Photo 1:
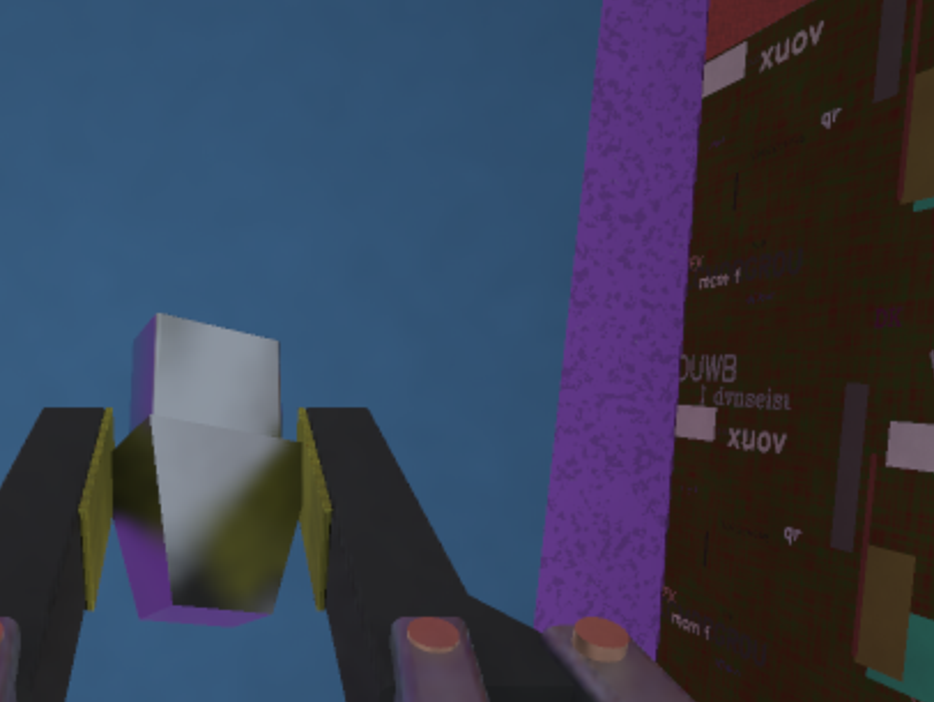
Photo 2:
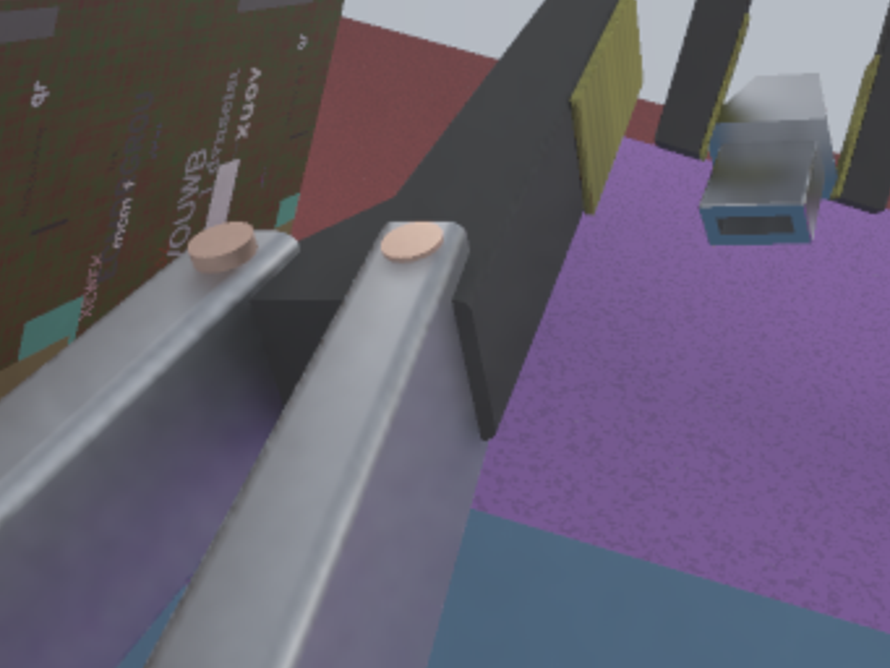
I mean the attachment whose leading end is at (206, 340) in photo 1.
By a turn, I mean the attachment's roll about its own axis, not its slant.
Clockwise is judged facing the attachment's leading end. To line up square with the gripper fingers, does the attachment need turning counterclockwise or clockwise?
clockwise
